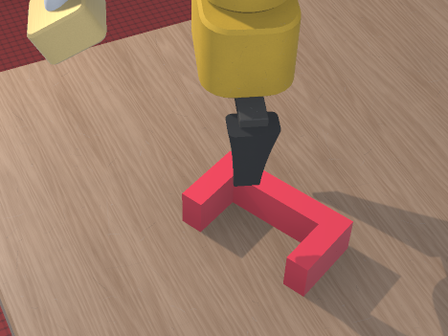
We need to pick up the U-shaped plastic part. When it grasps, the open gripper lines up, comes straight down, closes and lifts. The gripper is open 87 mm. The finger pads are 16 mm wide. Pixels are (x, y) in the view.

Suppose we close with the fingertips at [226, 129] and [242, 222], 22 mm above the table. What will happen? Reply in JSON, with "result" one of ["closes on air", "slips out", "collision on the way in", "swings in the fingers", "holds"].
{"result": "holds"}
